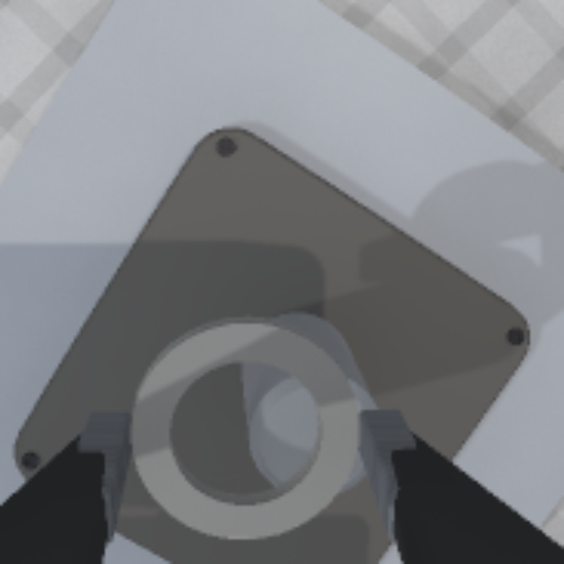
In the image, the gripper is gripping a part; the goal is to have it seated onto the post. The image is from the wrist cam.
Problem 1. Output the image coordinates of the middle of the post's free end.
[317, 440]

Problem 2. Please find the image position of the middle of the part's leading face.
[244, 425]

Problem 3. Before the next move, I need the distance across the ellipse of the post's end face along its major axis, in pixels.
113

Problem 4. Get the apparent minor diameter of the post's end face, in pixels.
105

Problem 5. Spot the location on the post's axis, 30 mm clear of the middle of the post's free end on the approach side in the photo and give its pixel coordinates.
[335, 504]

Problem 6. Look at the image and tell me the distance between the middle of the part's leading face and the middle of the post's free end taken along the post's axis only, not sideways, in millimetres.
11.1

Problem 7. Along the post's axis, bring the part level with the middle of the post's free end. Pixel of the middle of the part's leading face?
[242, 405]

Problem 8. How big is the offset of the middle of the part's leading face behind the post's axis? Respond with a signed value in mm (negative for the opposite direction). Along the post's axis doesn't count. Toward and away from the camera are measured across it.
-9.3

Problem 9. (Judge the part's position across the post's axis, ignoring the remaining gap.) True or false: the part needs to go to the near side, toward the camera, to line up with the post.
False

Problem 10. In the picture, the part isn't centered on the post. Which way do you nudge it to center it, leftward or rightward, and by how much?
Rightward, 12.1 mm

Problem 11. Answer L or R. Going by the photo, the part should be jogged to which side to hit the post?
R

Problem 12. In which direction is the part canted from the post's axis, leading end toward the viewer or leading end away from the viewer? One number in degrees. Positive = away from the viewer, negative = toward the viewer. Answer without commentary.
-0.3
